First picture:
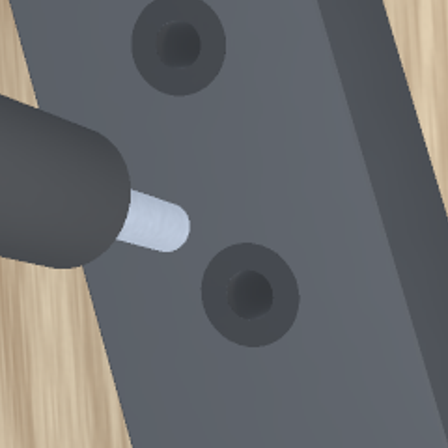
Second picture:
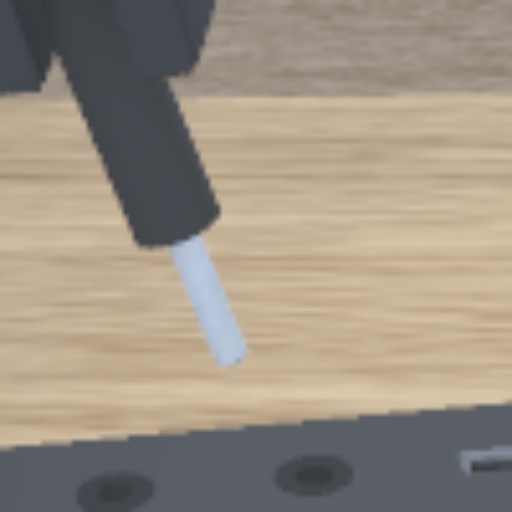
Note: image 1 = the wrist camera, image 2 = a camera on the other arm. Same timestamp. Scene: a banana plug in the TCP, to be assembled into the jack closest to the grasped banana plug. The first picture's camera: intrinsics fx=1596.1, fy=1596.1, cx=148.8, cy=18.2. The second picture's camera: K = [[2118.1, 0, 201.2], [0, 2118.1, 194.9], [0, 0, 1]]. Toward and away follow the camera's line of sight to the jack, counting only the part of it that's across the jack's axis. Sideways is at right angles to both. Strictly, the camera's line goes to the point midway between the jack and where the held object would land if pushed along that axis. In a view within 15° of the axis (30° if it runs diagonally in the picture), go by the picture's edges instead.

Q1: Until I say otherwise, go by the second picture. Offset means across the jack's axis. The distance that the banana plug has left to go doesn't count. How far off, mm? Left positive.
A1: 8.2 mm
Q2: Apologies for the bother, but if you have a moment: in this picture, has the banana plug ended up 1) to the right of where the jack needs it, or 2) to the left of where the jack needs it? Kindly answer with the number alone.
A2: 2
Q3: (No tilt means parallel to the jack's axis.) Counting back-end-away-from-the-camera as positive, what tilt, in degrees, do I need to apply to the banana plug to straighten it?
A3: -2 degrees
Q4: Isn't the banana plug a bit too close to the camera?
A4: No
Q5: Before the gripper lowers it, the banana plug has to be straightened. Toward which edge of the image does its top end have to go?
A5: Right
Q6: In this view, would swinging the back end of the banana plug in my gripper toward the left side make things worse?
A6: Yes
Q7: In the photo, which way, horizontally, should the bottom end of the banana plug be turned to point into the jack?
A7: Left
